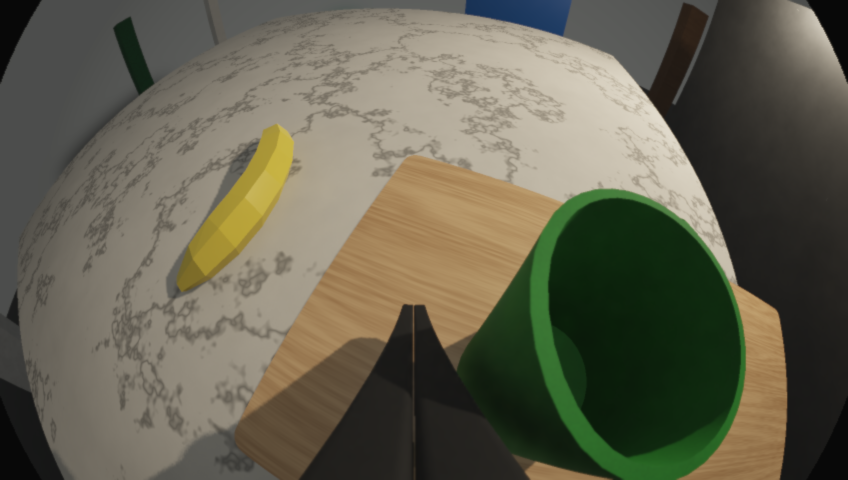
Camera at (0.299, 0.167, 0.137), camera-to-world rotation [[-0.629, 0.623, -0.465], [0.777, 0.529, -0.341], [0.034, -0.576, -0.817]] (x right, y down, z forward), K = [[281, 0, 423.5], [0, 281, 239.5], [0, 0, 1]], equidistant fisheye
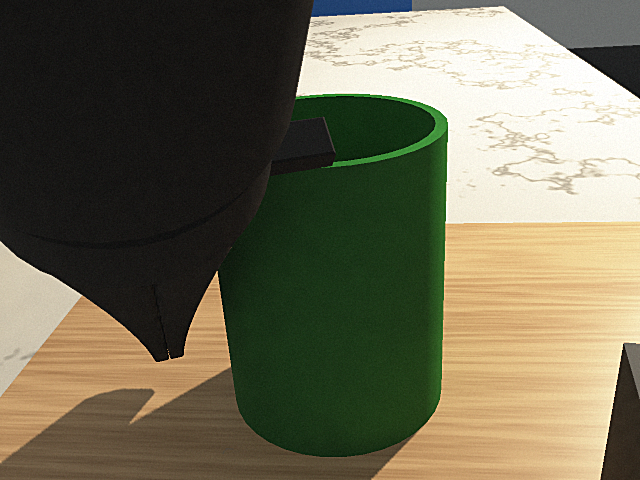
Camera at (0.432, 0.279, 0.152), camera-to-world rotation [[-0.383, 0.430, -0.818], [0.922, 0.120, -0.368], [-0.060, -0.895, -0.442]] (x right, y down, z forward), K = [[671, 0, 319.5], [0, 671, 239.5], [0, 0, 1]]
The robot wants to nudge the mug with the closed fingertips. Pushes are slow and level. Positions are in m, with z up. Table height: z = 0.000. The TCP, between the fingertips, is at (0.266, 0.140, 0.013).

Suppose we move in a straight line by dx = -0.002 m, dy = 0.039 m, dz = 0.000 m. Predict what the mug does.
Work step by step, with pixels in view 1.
The push goes from (413, 319) to (484, 367).
In view 1, it goes mostly right.
The center of mass is at (576, 355). Projected to the push's height, it's at (546, 369).
The push's line passes below the center of mass.
Pushing right, below the center of mass, turns it counterclockwise.
Answer: It slides, and turns counterclockwise by about 20° (seen from above).

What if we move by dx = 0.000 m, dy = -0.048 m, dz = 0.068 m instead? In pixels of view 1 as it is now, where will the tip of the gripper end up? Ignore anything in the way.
(307, 158)

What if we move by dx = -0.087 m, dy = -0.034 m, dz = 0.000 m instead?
(459, 185)

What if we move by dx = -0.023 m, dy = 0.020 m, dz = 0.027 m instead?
(490, 284)

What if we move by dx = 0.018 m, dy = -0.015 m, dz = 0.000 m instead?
(363, 327)
